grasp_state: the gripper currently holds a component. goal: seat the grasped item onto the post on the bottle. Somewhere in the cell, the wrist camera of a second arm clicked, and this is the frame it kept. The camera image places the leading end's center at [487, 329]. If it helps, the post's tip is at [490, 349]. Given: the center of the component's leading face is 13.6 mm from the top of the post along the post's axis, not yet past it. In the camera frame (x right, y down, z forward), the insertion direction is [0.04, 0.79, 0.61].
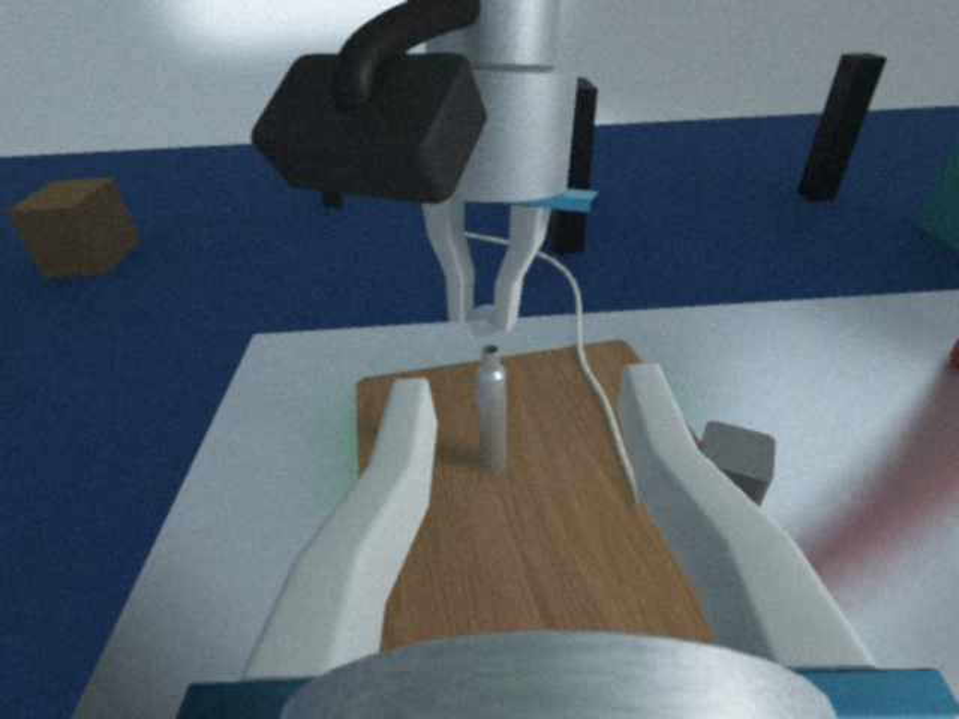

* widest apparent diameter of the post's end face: 19 px
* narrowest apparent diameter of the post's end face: 11 px
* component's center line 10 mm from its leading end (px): [482, 314]
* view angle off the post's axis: 53.7°
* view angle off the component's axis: 64.5°
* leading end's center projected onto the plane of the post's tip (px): [487, 347]

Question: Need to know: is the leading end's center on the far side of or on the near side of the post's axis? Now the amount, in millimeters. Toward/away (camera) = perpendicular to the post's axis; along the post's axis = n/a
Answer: 2.6 mm to the far side

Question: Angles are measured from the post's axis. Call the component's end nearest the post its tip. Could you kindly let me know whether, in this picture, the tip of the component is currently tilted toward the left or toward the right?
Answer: The tip is tilted toward the right.

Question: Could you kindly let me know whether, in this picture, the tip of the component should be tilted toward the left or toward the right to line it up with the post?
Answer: The tip should be tilted toward the left.

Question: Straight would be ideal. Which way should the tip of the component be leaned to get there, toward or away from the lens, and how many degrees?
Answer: Away from the lens, 7.7°
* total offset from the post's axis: 3.0 mm
